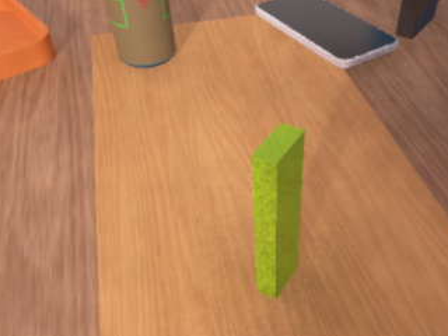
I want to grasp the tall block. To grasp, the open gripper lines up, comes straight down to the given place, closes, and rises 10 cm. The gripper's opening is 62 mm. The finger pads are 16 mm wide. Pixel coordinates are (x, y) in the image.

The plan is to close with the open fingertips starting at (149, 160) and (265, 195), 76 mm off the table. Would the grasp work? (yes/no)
no
